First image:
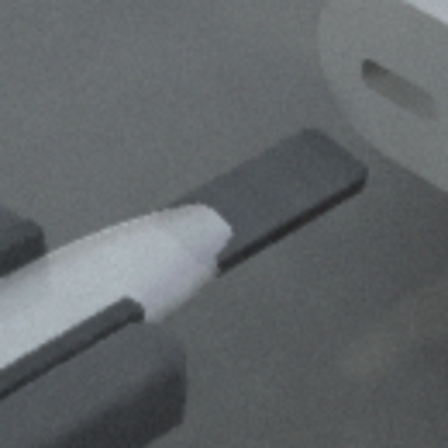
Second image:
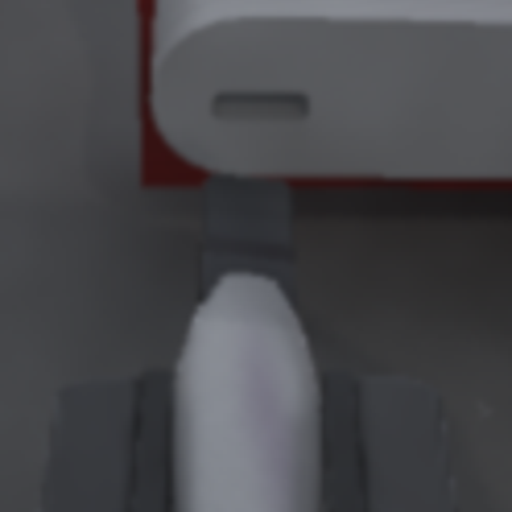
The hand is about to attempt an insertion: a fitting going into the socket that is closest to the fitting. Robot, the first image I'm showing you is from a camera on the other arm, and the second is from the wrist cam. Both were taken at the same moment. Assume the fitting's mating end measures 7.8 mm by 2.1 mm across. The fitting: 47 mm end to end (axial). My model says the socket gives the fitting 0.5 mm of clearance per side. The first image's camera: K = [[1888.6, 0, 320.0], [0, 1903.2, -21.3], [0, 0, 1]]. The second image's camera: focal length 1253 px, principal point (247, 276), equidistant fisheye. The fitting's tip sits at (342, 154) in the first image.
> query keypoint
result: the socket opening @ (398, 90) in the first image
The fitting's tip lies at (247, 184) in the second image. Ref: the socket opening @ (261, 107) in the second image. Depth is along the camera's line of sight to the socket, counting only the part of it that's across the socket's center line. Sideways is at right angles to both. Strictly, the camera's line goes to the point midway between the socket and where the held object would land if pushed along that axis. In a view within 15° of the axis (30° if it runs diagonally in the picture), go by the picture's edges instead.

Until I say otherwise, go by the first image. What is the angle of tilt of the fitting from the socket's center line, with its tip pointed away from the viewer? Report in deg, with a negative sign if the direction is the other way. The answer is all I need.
-1.4
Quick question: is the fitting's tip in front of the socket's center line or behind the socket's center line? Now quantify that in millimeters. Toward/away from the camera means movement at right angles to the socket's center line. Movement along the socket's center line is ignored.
behind, 4.3 mm
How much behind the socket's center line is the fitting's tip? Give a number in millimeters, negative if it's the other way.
+4.3
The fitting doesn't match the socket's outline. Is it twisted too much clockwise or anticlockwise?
clockwise
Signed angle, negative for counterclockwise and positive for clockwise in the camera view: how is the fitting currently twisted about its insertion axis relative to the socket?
7.0°
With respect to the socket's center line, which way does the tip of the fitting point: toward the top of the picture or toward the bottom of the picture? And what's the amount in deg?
down, 1.4°
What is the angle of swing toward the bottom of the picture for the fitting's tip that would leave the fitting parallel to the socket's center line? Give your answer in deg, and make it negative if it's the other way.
-1.4
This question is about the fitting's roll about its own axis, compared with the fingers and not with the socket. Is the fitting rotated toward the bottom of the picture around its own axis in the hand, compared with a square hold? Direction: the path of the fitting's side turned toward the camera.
yes
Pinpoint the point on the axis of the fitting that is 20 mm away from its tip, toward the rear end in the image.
(164, 256)
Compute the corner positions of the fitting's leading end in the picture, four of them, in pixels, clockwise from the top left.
(317, 126), (368, 168), (366, 182), (316, 141)
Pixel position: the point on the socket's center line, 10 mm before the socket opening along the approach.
(317, 139)
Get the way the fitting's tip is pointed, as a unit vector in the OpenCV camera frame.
[0.73, -0.36, 0.57]
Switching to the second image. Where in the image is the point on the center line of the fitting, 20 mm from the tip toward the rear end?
(247, 335)
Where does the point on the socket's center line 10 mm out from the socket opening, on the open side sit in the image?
(266, 170)
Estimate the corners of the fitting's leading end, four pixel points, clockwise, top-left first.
(213, 171), (285, 180), (281, 196), (210, 187)
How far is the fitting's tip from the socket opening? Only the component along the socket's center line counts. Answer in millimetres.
5.7 mm
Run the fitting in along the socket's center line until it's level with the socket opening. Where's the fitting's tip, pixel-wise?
(245, 148)
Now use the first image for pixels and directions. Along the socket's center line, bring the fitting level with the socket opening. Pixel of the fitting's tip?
(386, 127)
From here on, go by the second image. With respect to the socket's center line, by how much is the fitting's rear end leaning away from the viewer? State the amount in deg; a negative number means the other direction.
-0.2
